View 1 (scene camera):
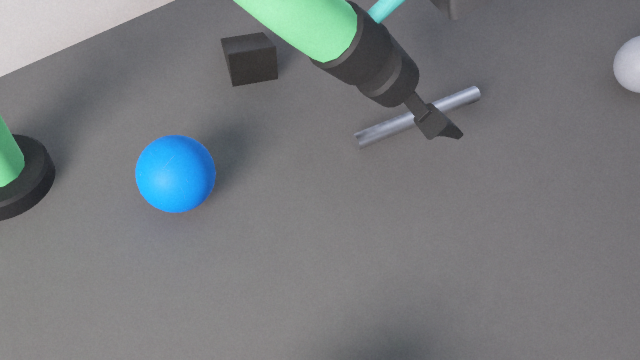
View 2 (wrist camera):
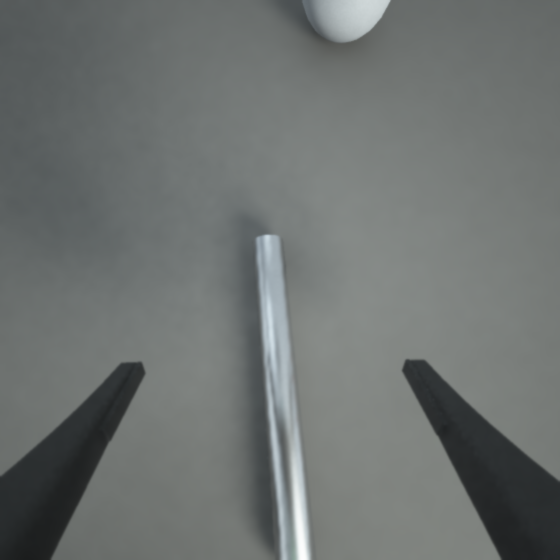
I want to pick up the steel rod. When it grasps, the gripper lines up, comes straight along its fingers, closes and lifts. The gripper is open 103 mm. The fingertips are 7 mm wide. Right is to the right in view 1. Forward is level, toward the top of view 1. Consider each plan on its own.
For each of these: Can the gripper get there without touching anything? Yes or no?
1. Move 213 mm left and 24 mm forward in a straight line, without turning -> No
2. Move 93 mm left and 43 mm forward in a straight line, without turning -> Yes
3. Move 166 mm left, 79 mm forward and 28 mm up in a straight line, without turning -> Yes
